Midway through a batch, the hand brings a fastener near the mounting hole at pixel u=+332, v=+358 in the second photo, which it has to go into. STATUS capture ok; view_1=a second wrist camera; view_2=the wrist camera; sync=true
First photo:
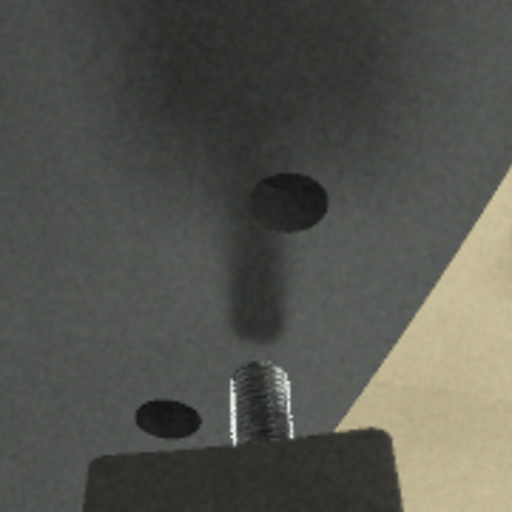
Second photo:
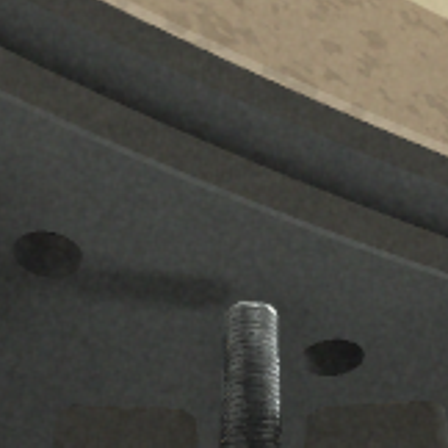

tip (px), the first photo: [259, 377]
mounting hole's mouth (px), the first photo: [167, 419]
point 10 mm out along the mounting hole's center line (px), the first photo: [157, 500]
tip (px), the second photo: [250, 317]
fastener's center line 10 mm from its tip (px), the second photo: [250, 399]
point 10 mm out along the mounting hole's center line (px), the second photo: [340, 438]
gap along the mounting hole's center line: 2.5 mm
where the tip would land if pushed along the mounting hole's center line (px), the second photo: [250, 296]
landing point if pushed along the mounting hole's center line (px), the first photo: [260, 357]

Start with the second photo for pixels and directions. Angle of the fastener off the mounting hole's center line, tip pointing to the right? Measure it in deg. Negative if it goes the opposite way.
1

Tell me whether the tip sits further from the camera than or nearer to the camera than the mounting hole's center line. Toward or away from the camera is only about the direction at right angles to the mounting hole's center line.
nearer

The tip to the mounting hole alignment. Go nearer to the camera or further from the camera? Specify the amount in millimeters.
10.9 mm further

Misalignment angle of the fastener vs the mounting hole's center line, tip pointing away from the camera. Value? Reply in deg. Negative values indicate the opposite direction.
4
